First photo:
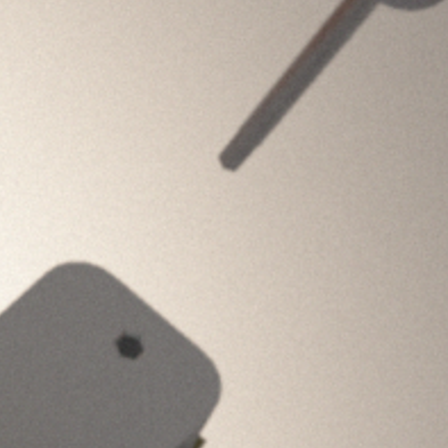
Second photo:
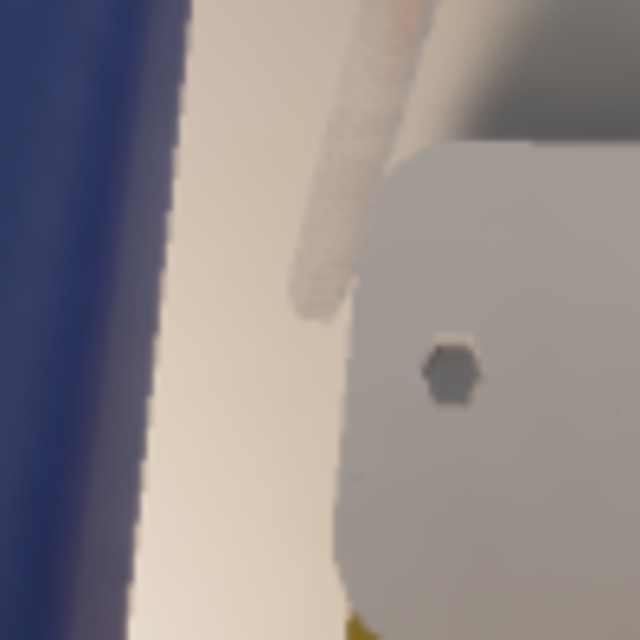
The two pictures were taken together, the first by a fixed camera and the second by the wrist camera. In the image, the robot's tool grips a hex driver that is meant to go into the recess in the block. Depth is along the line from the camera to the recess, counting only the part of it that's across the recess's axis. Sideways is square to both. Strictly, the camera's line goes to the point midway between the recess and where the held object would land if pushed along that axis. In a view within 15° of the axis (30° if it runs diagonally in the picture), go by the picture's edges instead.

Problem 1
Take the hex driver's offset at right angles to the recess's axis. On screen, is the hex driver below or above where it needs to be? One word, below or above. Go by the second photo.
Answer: below
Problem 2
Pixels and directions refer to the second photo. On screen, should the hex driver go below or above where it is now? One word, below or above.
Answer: above
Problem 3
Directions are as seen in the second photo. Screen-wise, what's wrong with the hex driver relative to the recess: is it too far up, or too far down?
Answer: It's too far down on the screen.
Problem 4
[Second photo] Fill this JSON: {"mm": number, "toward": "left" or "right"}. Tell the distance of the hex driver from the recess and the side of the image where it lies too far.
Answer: {"mm": 6, "toward": "left"}
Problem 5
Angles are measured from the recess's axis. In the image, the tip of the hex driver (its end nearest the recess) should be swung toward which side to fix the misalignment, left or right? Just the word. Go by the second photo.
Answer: right
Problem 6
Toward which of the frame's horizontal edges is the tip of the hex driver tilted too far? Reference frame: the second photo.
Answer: Toward the bottom edge
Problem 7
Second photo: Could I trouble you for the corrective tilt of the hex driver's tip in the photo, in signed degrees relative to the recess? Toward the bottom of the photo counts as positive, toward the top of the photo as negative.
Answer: -9°
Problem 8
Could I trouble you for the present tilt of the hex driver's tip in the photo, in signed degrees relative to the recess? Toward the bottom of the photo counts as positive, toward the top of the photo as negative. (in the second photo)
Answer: +9°
